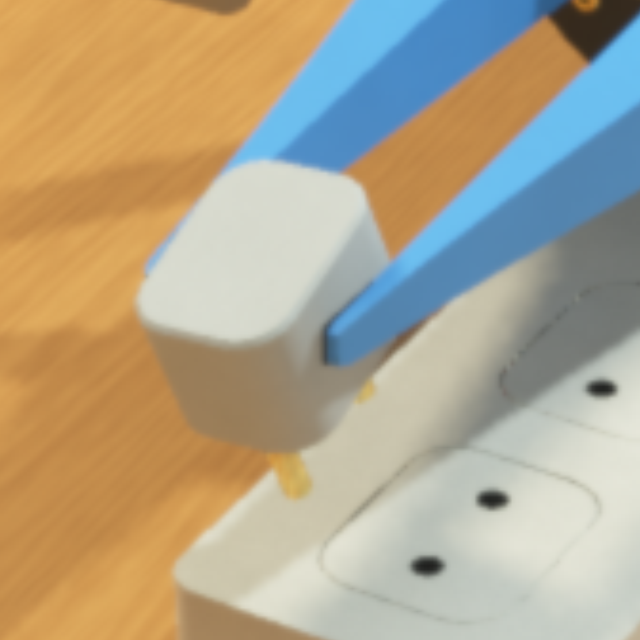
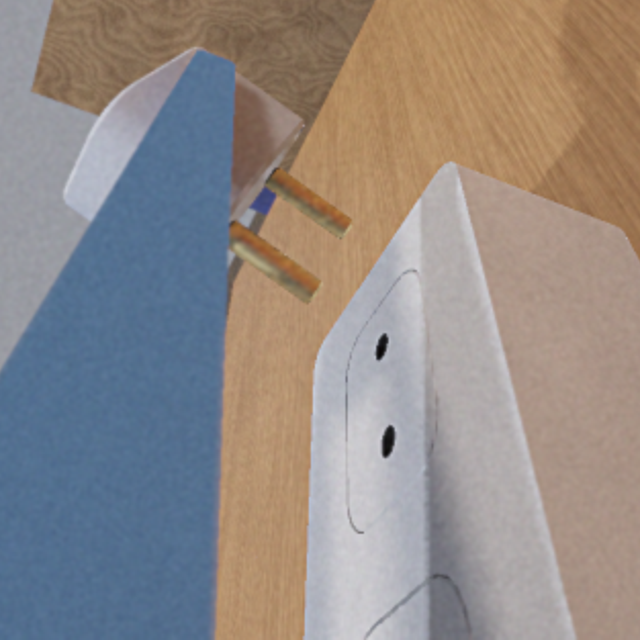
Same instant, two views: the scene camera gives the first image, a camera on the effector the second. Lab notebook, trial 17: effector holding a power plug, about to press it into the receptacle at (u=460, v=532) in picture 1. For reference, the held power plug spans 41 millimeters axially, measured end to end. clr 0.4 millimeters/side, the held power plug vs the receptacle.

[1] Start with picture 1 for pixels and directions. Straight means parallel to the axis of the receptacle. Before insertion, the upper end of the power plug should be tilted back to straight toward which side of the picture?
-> Right
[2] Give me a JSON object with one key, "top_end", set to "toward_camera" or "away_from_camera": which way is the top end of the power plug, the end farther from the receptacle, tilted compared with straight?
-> {"top_end": "toward_camera"}
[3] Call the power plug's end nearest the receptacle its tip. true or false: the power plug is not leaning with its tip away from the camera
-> false
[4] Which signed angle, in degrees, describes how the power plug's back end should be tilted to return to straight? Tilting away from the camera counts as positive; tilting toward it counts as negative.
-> +13°
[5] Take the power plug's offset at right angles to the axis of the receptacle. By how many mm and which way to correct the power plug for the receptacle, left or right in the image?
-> 18.7 mm right
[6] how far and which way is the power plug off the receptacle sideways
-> 18.7 mm left
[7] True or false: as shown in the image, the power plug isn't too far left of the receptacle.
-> False
